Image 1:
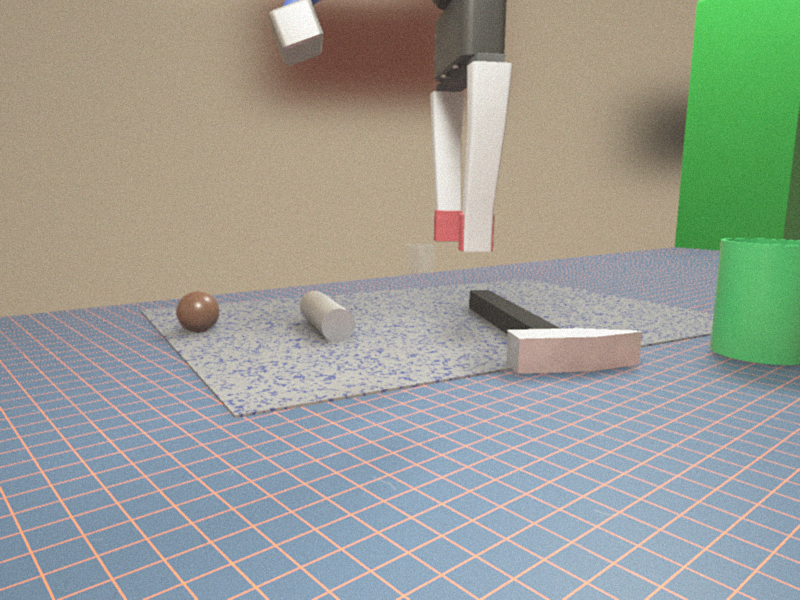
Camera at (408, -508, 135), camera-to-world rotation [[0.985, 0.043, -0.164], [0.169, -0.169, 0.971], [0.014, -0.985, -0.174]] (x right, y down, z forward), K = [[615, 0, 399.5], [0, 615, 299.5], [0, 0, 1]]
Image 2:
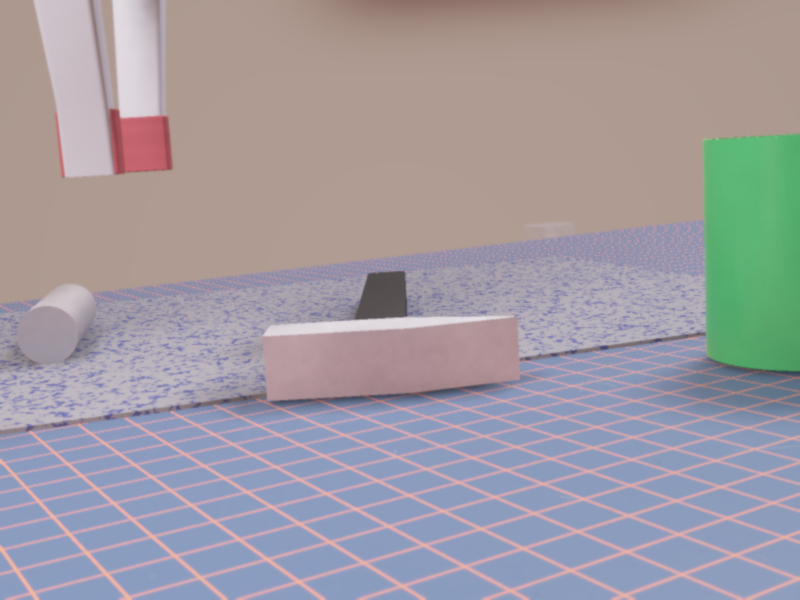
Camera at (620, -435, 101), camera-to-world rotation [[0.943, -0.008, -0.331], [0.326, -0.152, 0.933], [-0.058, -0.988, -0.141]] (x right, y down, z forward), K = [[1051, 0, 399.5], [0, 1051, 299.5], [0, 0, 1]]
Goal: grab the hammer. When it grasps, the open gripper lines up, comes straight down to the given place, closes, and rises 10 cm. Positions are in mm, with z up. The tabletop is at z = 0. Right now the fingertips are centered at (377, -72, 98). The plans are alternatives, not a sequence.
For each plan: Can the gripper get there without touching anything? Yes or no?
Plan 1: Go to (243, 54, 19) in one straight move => No
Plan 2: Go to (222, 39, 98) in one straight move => Yes
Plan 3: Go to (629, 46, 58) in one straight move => No
